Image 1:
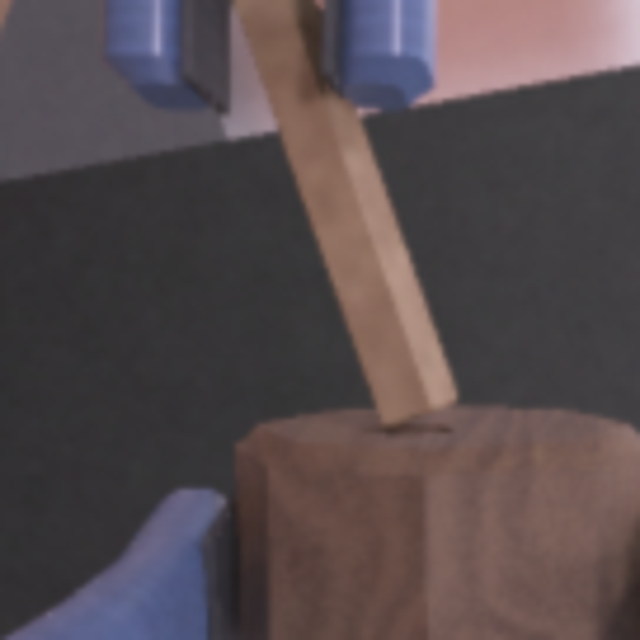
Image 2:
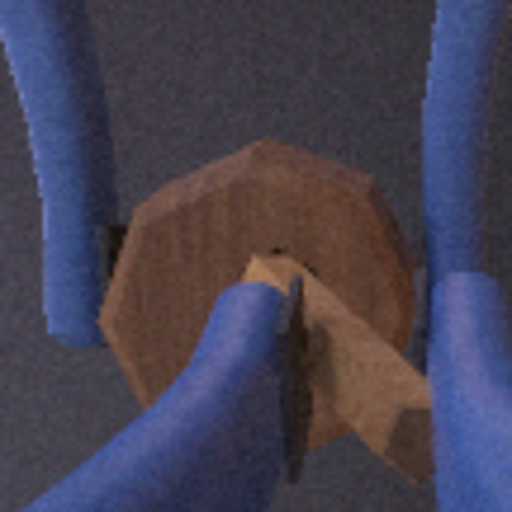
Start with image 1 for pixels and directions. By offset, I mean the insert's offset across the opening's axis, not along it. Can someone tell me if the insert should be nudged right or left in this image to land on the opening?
It should be nudged left.
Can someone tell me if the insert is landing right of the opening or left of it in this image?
It's landing right of it.
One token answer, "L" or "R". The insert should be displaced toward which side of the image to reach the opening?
L
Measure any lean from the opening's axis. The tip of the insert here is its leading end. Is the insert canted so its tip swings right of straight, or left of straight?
Right
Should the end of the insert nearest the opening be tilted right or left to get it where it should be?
left
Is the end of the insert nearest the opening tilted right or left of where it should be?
right
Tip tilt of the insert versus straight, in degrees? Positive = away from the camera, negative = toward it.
-4°
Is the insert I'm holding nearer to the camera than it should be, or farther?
It's nearer than it should be.
